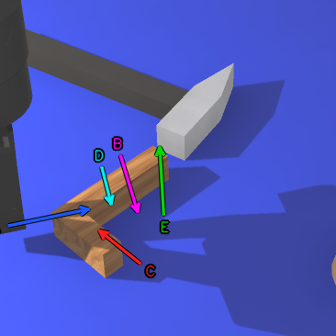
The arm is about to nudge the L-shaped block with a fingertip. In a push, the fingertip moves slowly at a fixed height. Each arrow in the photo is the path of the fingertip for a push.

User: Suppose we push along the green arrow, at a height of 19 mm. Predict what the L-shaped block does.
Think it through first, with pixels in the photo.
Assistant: The push goes from (163, 214) to (159, 147).
In the photo, it goes mostly up.
The center of mass is at (107, 208). Projected to the push's height, it's at (106, 202).
The push's line passes right of the center of mass.
Pushing up, right of the center of mass, turns it counterclockwise.
Answer: It slides, and turns counterclockwise by about 20° (seen from above).
